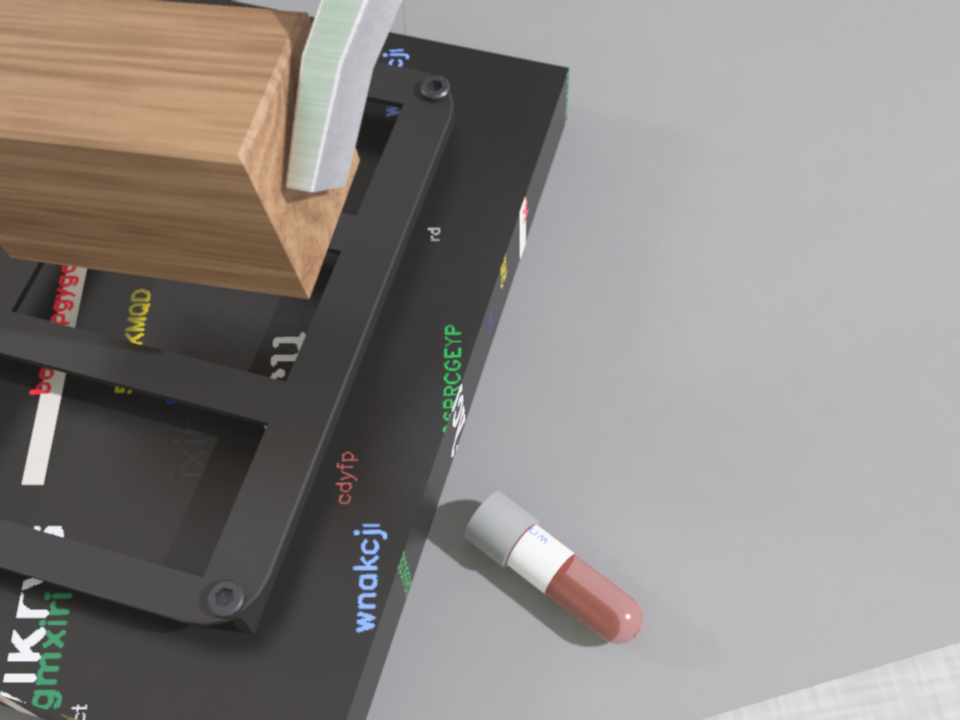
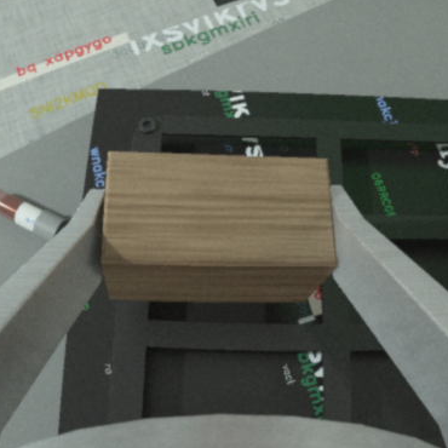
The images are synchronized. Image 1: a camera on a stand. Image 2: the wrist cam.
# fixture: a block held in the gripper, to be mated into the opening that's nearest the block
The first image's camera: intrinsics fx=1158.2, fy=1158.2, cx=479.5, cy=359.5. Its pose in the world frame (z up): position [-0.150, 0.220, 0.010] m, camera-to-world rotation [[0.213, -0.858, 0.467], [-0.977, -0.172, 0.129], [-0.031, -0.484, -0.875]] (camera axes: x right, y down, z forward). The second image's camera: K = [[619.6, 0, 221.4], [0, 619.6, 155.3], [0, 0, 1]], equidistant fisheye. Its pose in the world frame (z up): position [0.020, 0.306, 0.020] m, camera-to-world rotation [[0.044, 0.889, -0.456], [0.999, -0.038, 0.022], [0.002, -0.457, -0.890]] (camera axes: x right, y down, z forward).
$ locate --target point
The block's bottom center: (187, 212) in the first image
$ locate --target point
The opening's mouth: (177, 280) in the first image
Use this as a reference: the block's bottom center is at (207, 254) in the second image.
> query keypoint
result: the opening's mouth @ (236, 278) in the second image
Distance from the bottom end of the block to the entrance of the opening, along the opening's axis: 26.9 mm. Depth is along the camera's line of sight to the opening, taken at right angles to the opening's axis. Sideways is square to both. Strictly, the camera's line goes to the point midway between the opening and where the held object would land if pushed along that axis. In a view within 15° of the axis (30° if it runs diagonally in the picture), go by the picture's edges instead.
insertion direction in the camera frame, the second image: [0.00, 0.46, 0.89]
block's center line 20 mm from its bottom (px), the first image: (145, 140)
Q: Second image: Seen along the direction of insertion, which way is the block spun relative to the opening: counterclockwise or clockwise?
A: It's spun counterclockwise.
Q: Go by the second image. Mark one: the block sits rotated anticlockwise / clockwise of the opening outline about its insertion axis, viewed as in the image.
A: anticlockwise
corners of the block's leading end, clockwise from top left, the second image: (117, 209), (295, 213), (301, 299), (113, 297)
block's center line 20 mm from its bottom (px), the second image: (214, 231)
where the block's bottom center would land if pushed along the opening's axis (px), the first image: (220, 290)
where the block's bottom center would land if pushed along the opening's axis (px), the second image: (209, 278)
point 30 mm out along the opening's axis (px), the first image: (135, 191)
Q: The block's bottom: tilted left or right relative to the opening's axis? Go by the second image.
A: left
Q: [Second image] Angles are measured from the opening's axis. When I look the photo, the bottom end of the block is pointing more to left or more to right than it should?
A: left
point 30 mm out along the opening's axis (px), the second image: (238, 251)
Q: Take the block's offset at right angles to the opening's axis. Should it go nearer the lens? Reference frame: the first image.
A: No
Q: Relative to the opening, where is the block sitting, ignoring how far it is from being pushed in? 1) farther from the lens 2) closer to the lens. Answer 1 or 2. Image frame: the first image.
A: 2
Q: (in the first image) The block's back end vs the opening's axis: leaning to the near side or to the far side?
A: far side
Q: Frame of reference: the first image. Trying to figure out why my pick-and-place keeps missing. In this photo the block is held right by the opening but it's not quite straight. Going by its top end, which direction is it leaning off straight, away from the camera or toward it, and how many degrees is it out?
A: Away from the camera, 4°
